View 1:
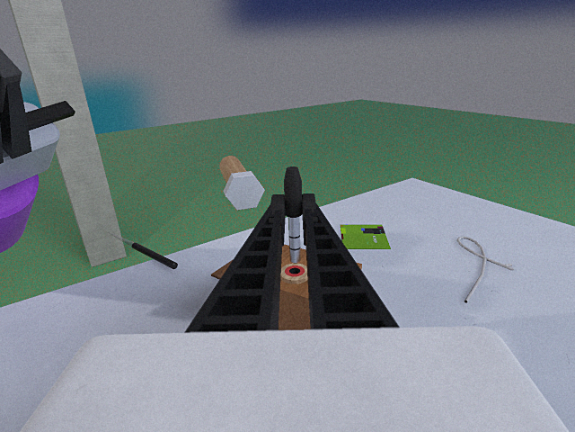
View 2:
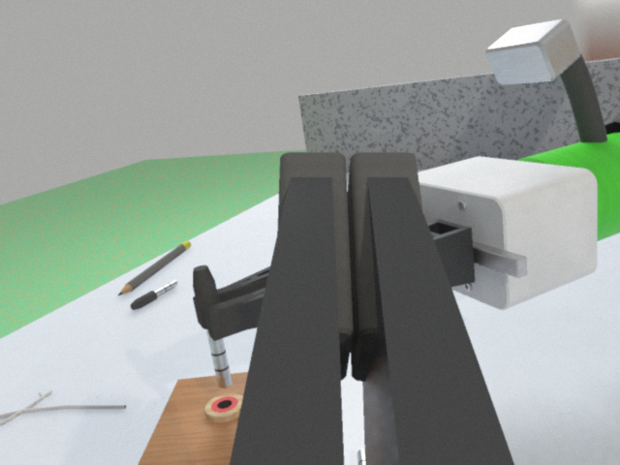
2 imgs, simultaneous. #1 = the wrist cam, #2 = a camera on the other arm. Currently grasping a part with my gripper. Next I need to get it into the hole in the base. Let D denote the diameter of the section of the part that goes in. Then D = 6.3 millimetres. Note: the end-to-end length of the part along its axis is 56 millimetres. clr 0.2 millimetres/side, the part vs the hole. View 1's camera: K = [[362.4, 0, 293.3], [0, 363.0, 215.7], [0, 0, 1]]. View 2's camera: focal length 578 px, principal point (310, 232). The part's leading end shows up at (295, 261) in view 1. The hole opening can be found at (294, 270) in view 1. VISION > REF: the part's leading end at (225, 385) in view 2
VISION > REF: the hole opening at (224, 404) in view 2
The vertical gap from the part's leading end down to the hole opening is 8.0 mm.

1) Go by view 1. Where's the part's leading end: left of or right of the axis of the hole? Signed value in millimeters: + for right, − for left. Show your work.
Tip at (295, 261), hole at (294, 270)
Gap along the axis ≈ 8.0 mm
Pushed straight in, it lands at (295, 273)
Its miss has a component of 1.0 px right
Scale that way ≈ 1.69 px/mm
Offset = 1.0 / 1.69 = 0.6 mm
Answer: 0.6
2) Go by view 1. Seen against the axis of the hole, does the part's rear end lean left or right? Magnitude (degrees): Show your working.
Tip at (295, 261)
50 mm back along its center line: (292, 178)
If it were straight, that would be at (292, 178)
The difference has a component of 0.0 px right
At about 1.92 px/mm, that's 0.0 / 1.92 = 0.0 mm
Its rear end leans asin(0.0 / 50) = 0° that way
Answer: 0 degrees
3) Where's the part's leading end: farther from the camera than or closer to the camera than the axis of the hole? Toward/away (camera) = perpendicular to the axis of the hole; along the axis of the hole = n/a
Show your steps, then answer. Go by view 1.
View 1: tip at (295, 261), hole at (294, 270)
View 2: tip at (225, 385), hole at (224, 404)
Let g be the gap along the axis, d the offset away from view 1's camera, and s the offset to the right in view 1
s ≈ 0.6 mm
In view 1 it looks 5.5 mm out along the axis: 0.84 g + 0.55 d = 5.5
In view 2 it looks 2.1 mm across the axis (right is positive): -0.97 d - 0.23 s = 2.1
Solving: g = 8.1 mm, d = -2.3 mm
Answer: closer
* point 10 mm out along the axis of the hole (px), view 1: (294, 256)
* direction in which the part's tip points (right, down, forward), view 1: [0.03, 0.91, 0.41]
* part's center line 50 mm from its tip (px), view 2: (203, 280)
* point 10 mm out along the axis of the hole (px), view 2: (220, 384)
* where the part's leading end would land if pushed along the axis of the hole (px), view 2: (229, 401)
